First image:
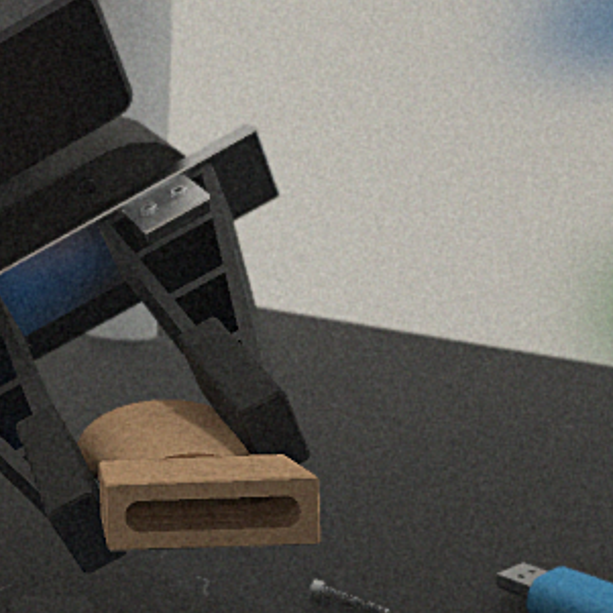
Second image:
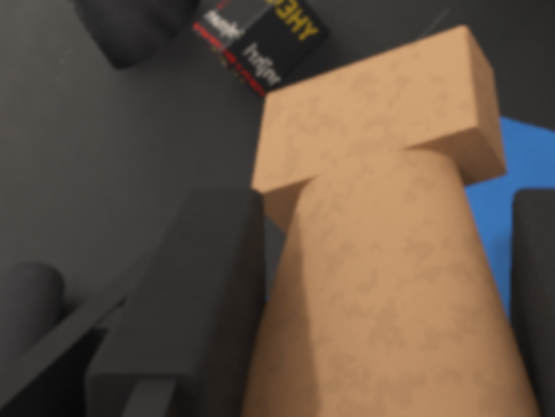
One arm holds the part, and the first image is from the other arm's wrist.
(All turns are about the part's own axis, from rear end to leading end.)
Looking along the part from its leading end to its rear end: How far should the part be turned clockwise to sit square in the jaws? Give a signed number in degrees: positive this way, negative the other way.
-26.2
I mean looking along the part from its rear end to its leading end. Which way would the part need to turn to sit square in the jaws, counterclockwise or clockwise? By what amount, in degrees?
clockwise, 26.2 deg
